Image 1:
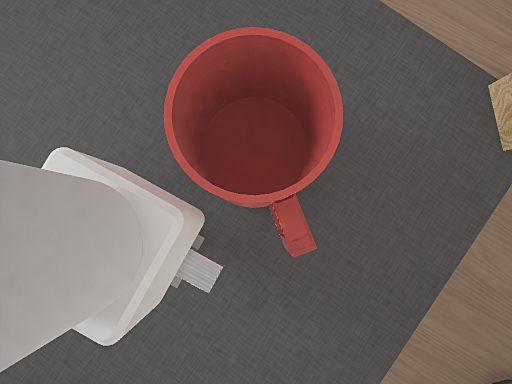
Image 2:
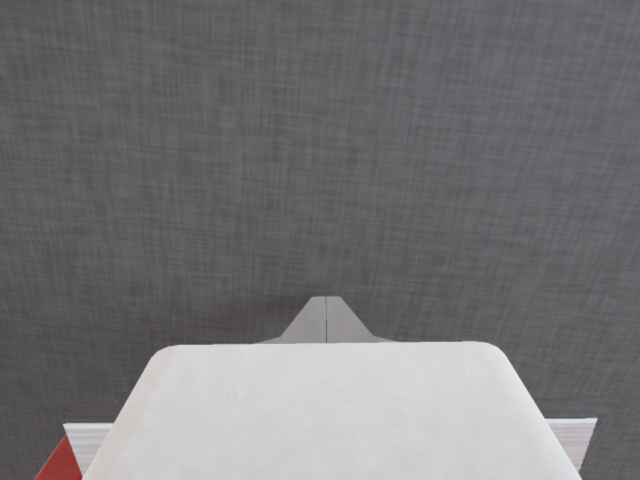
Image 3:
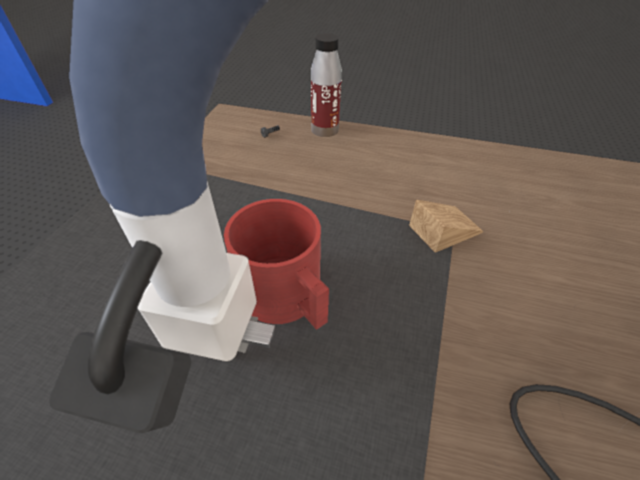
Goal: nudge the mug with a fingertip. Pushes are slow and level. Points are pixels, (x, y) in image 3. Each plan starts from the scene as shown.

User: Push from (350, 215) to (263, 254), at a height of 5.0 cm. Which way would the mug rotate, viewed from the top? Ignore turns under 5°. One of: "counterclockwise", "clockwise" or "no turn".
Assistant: counterclockwise

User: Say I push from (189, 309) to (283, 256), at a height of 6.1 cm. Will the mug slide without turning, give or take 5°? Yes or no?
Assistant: No
